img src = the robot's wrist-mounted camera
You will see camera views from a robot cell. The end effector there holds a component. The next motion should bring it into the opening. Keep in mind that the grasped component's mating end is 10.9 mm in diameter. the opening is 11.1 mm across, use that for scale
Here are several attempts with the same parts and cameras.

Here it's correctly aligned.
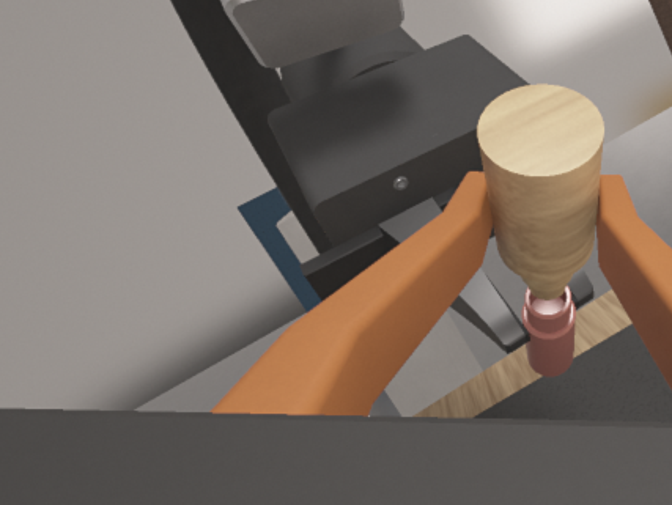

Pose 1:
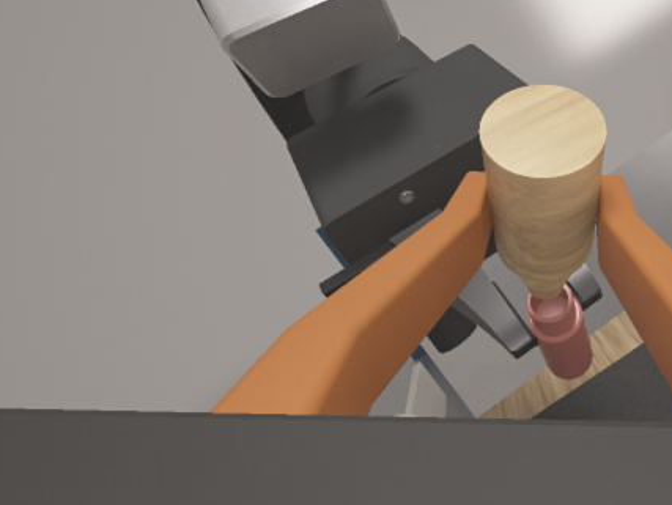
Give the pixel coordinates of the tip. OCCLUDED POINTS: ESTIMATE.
[545, 282]

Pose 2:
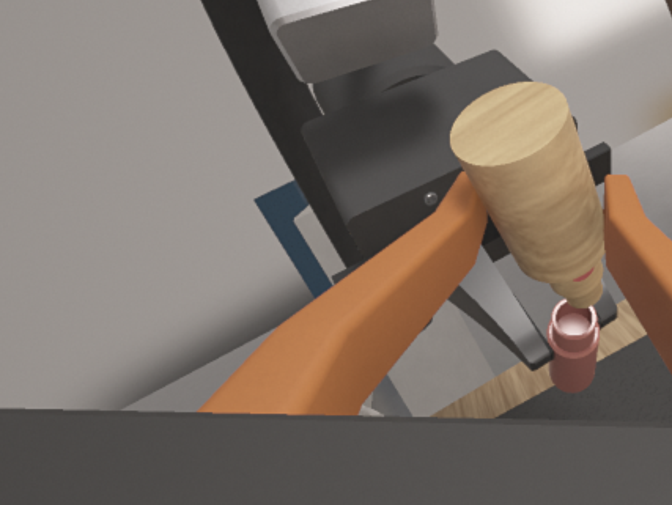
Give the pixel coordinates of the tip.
[583, 291]

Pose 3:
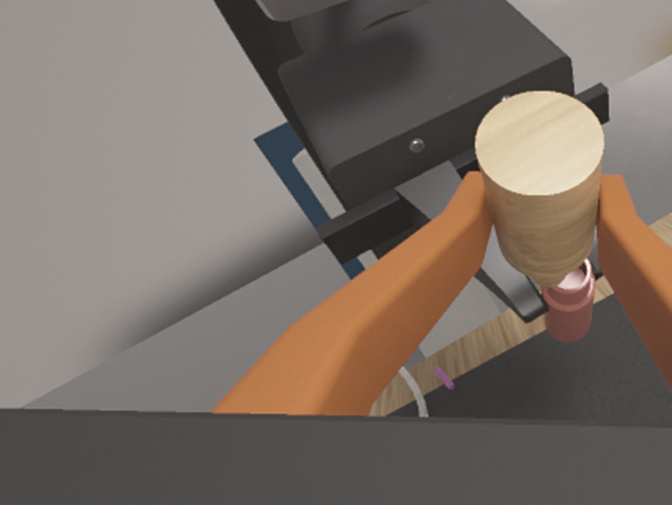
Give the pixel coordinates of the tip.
[548, 269]
